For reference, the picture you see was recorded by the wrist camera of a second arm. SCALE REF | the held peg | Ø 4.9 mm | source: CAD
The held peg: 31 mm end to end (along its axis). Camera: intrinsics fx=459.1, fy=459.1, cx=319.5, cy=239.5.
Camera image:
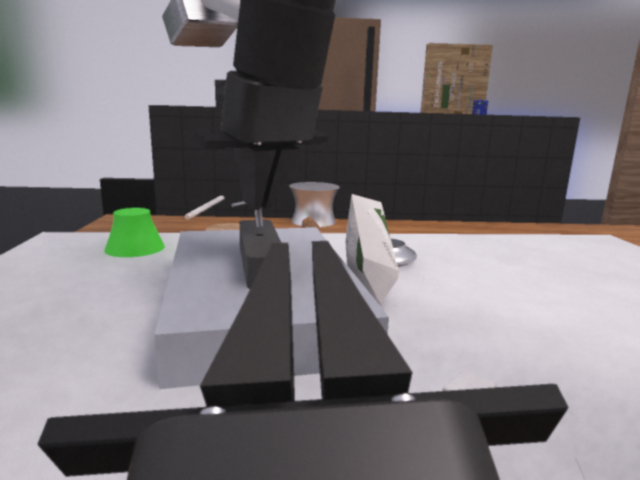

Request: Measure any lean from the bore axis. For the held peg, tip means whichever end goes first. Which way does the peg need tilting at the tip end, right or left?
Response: Left
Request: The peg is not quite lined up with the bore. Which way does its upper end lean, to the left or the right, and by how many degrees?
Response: To the left, 5°
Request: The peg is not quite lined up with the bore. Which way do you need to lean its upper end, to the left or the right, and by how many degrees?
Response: To the right, 5°
